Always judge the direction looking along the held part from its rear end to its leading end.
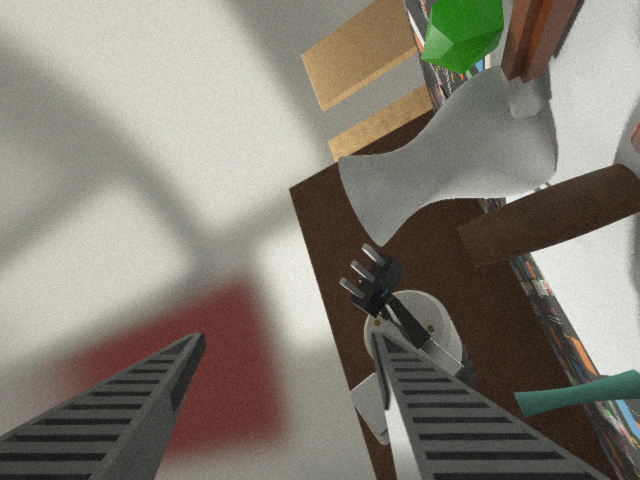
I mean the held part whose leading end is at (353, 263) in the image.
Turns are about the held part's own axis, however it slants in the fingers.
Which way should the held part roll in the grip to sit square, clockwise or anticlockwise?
anticlockwise
